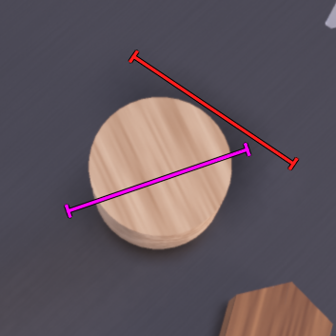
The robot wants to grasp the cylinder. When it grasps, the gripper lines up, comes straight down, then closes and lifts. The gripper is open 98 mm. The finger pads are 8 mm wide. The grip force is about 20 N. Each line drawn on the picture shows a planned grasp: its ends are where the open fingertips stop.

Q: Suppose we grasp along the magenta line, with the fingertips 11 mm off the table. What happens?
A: It's held firmly, and lifts cleanly.
